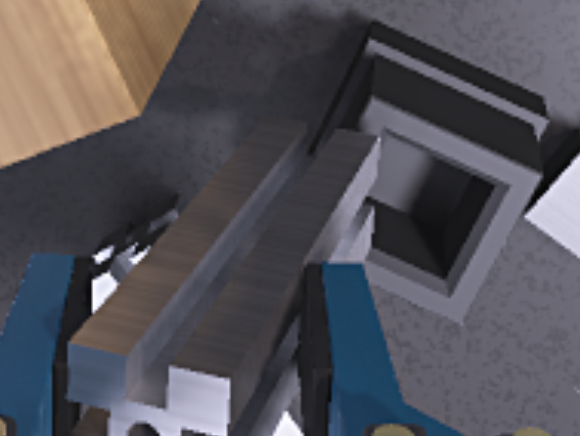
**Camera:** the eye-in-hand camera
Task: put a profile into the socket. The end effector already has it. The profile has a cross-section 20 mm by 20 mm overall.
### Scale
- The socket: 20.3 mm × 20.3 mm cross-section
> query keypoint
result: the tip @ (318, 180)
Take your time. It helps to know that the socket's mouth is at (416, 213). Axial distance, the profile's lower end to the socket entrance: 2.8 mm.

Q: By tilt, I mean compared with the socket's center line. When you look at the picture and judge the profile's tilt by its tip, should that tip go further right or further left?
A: The tip should go further left.

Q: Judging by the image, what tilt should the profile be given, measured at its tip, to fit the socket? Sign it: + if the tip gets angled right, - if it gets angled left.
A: -11°

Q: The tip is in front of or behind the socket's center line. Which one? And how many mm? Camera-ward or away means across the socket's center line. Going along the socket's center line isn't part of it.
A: 5.4 mm in front

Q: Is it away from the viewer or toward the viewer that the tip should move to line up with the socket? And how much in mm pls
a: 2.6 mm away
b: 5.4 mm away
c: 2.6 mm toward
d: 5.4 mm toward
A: b

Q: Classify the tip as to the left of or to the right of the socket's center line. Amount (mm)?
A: 17.3 mm left

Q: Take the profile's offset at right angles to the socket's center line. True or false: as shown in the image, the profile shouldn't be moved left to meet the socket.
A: True

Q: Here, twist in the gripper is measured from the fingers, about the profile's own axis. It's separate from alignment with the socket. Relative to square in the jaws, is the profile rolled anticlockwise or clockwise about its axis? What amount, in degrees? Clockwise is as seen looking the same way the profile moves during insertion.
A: 1° clockwise

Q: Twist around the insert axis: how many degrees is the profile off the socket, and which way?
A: 21°, counterclockwise

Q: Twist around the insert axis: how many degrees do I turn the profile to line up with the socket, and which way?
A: 21°, clockwise

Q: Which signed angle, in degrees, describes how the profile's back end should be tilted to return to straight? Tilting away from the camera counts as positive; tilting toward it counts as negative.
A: +2°
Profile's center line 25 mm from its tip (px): (275, 244)
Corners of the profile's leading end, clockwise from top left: (265, 115), (380, 135), (371, 246), (258, 224)
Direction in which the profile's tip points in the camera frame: [0.28, -0.17, 0.94]
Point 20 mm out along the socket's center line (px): (415, 273)
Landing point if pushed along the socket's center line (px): (319, 173)
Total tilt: 11°
